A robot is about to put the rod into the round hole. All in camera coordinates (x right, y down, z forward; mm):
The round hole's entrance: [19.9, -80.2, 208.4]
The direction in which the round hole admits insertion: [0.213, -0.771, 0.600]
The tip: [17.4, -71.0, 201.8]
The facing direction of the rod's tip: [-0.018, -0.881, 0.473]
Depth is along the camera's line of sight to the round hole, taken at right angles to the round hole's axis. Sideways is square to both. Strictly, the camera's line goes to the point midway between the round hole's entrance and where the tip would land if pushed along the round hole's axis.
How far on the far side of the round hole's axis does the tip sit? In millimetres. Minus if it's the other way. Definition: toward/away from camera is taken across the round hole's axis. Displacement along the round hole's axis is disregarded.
0.4
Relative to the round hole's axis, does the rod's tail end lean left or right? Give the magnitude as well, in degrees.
Right, 15°
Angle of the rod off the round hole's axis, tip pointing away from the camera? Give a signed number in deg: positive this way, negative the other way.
-7
